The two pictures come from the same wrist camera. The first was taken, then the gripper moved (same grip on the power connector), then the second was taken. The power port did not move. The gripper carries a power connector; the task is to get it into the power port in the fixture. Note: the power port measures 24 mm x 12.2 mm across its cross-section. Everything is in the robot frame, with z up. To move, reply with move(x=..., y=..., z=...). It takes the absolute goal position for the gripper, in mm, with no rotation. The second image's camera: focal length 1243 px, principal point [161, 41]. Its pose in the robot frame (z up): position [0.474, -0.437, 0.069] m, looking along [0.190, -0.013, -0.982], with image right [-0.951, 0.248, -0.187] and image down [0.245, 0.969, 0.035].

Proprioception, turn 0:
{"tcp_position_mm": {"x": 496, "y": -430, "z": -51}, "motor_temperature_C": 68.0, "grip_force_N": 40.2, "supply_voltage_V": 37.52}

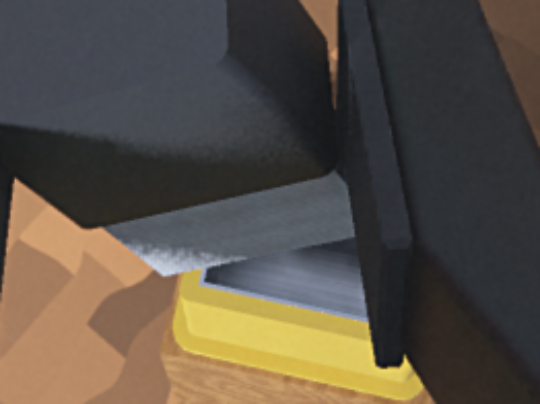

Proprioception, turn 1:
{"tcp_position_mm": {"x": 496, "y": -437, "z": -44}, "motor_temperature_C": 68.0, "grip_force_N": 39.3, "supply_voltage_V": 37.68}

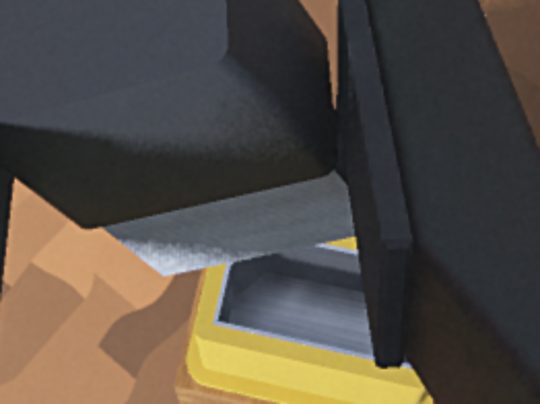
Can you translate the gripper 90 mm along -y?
move(x=496, y=-527, z=-44)
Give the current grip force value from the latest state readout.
39.3 N
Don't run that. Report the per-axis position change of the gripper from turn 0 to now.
{"x": 0, "y": -7, "z": 7}
